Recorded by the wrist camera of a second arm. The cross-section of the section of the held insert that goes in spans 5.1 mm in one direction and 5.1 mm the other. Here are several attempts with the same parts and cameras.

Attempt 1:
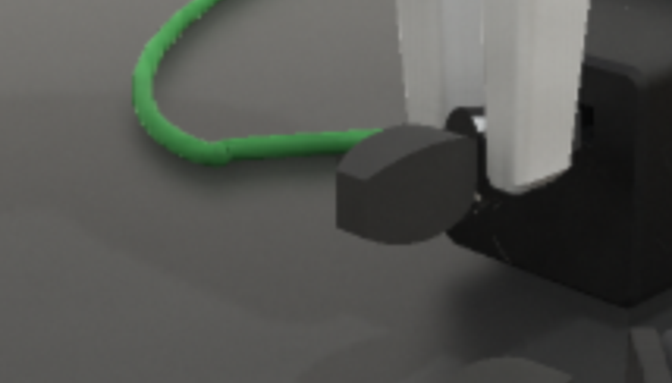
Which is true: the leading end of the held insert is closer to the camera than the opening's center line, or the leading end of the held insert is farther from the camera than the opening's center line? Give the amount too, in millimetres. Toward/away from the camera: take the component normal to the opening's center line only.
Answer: 0.0 mm

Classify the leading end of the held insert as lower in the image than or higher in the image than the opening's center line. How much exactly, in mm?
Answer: 0.1 mm higher

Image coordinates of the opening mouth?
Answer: [576, 122]

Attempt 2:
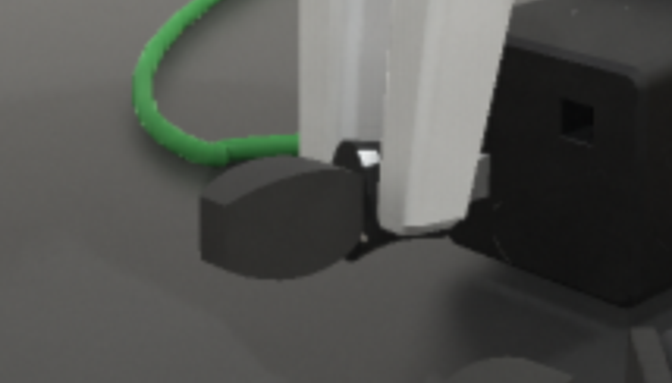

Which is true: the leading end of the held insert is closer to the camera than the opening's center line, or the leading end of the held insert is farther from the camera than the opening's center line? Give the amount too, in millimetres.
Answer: 1.3 mm closer

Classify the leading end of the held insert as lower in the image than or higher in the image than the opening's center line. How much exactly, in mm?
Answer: 1.5 mm lower

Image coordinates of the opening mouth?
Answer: [576, 122]

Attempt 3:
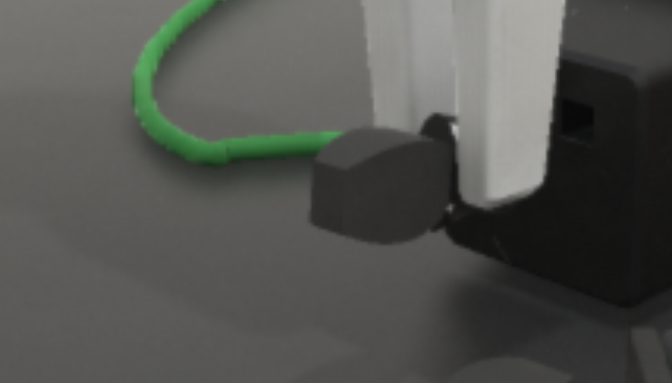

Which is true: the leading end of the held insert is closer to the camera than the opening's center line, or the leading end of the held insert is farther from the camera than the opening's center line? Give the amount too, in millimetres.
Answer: 0.9 mm farther

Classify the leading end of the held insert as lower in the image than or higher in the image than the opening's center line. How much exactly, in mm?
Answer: 1.6 mm lower

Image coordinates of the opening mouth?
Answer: [576, 122]

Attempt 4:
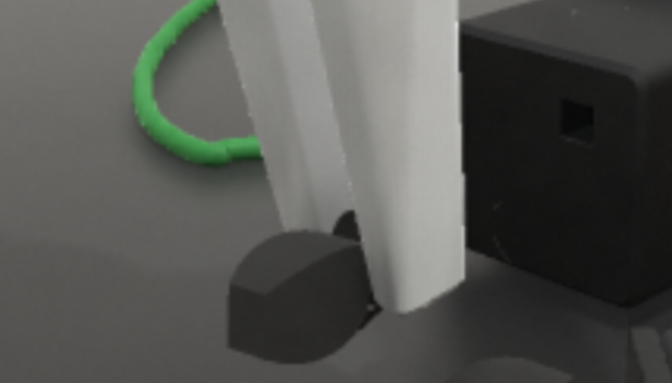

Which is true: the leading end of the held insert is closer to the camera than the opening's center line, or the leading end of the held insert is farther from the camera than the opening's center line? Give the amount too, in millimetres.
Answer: 3.4 mm farther

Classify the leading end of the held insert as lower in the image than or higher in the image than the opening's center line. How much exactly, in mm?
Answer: 6.6 mm lower

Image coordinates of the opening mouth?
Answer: [576, 122]

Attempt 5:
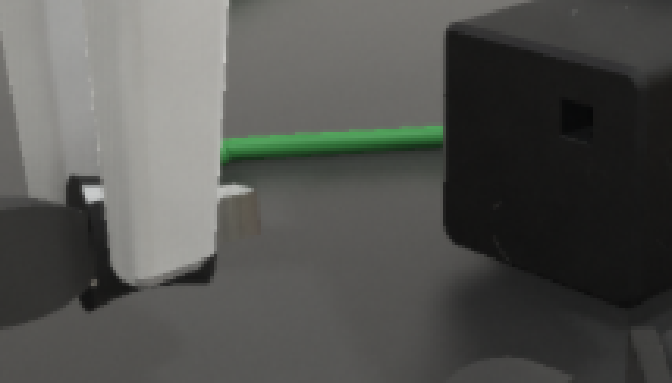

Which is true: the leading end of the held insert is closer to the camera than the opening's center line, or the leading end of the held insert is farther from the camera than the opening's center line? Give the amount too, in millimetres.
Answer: 1.2 mm farther

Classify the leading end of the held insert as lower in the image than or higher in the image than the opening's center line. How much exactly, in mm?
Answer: 3.4 mm higher

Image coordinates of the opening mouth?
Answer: [576, 122]
